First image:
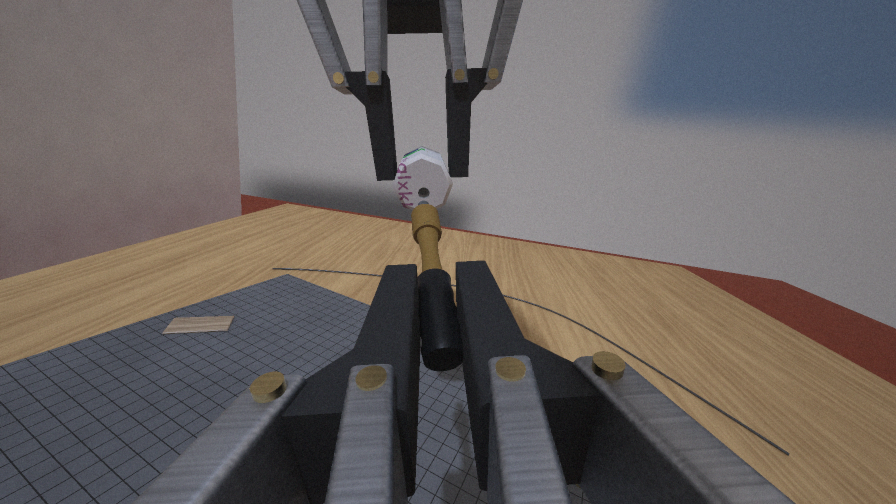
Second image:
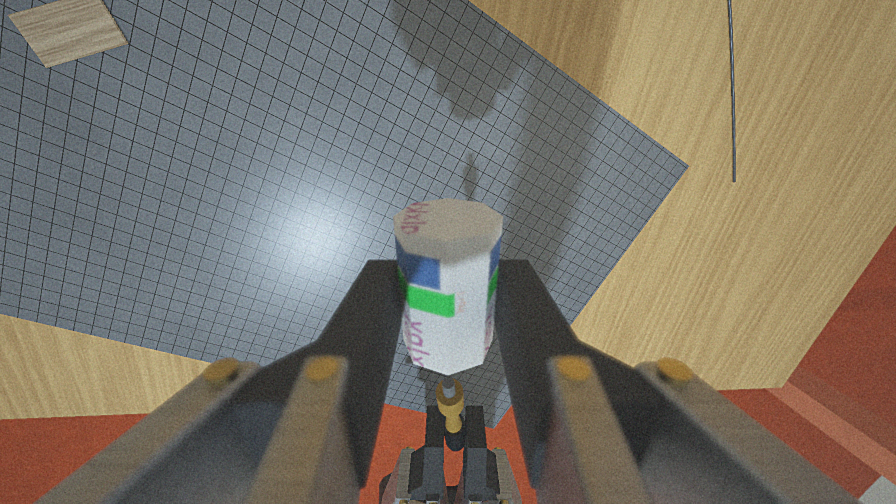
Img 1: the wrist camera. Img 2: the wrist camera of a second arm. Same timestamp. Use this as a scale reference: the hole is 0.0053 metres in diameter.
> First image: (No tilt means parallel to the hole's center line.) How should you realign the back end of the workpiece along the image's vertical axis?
Tilt it up

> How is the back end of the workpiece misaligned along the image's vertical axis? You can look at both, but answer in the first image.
Tilted down

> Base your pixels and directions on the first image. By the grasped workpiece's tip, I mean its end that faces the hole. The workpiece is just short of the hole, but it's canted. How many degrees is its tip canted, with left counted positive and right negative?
+4°

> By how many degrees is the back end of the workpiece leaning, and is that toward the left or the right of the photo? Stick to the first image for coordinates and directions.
4°, toward the right.

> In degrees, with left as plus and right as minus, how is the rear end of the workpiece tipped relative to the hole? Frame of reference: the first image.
-4°
